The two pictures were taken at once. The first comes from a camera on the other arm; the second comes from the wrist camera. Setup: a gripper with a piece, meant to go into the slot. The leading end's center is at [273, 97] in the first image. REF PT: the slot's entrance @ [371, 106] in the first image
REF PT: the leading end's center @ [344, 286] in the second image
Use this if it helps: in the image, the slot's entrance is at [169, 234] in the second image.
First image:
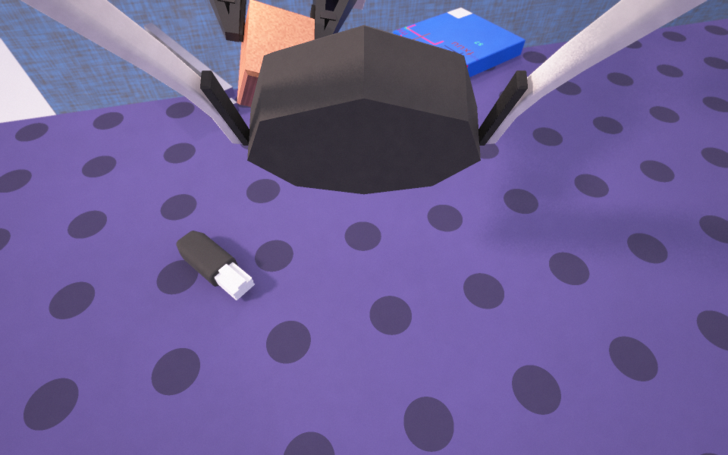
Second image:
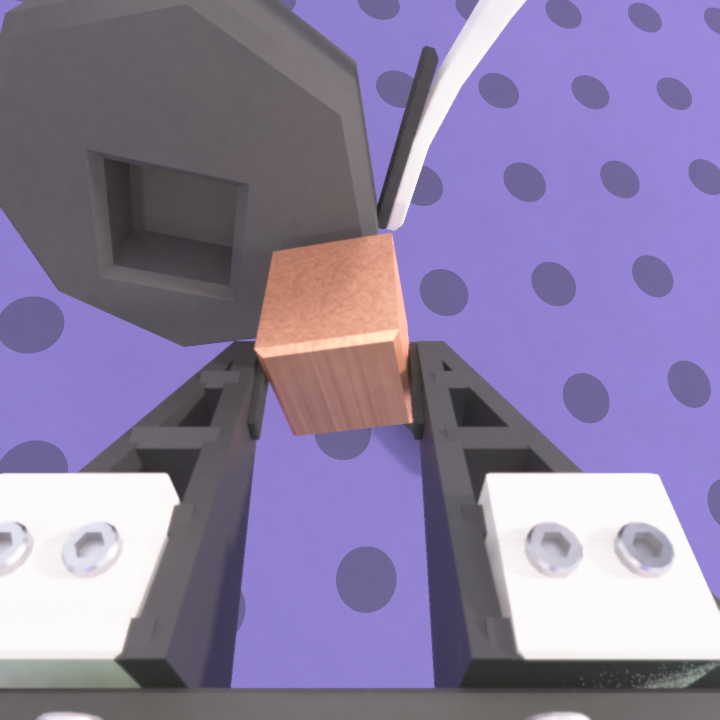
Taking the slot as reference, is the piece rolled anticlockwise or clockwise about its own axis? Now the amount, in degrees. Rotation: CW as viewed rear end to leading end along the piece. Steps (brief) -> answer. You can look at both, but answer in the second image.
Across its leading end, its midline runs from [295, 293] to [394, 278]
Matched to the slot, that would run from [293, 276] to [392, 295]
So it's rolled about 24° anticlockwise
Final answer: anticlockwise, 24°
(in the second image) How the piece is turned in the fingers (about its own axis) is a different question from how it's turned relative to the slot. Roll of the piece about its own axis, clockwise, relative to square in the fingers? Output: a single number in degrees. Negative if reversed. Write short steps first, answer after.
Across its leading end, its midline runs from [295, 293] to [394, 278]
Square in the fingers, that would run from [293, 286] to [394, 286]
So it's rolled about 11° anticlockwise
Final answer: -11
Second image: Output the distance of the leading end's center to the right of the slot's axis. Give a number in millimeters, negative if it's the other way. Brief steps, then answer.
Leading end at [344, 286], slot at [169, 234]
Gap along the axis ≈ 4.1 mm
Pushed straight in, it lands at [344, 272]
Its miss has a component of 179.1 px to the right
Scale that way ≈ 5.56 px/mm
Offset = 179.1 / 5.56 = 32.2 mm
Final answer: 32.2
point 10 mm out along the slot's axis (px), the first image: [371, 79]
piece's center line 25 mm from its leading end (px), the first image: [276, 30]
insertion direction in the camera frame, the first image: [0.00, 0.98, -0.21]
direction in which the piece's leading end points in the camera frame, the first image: [0.00, 0.98, -0.21]
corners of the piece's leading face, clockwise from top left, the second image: [280, 252], [386, 235], [401, 316], [307, 330]
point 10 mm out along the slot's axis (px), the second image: [155, 267]
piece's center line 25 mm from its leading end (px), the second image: [340, 387]
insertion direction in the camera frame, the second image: [0.00, -0.71, 0.70]
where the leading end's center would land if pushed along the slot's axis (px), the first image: [272, 108]
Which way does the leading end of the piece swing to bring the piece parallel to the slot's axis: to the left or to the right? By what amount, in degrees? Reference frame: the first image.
0°
